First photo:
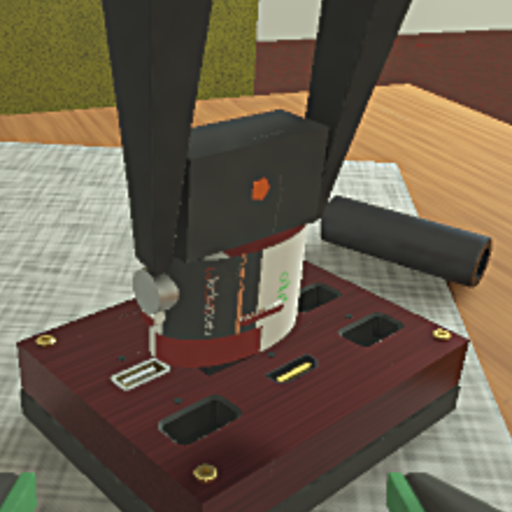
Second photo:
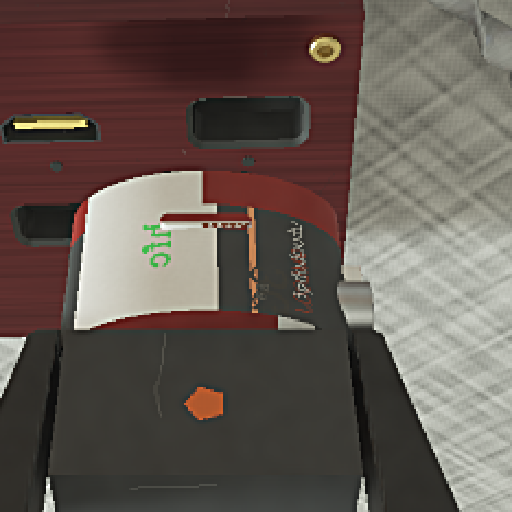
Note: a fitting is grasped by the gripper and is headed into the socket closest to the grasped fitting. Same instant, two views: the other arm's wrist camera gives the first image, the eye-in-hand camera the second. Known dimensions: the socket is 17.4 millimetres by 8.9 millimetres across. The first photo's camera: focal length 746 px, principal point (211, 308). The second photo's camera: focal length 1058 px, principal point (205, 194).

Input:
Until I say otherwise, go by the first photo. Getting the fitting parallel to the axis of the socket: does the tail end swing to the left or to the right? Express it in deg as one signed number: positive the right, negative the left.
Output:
-1

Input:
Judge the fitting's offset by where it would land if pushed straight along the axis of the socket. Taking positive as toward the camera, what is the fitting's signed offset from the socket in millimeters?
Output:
-4.7 mm

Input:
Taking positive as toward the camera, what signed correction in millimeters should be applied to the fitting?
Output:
+4.7 mm
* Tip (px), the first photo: (223, 358)
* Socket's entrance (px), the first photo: (200, 418)
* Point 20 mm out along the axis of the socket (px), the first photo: (202, 344)
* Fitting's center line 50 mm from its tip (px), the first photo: (239, 142)
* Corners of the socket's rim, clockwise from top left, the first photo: (158, 424), (216, 394), (241, 413), (183, 444)
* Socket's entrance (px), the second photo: (247, 123)
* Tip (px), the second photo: (205, 186)
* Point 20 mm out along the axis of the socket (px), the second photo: (251, 216)
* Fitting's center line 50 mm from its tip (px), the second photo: (205, 490)
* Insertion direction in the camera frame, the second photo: [0.00, -0.72, 0.70]
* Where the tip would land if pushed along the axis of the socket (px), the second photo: (205, 125)
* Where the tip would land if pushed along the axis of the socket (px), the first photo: (221, 406)

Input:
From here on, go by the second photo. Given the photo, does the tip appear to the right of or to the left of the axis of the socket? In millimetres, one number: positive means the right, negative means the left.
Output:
-6.6
